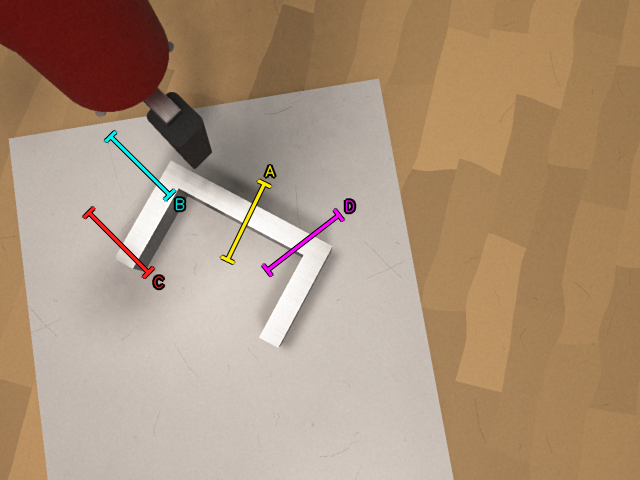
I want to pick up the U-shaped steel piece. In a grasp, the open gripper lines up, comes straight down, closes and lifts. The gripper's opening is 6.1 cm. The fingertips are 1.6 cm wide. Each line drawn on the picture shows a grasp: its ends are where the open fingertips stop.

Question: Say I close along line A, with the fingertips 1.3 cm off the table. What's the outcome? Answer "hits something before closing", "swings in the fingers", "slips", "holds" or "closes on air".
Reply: holds
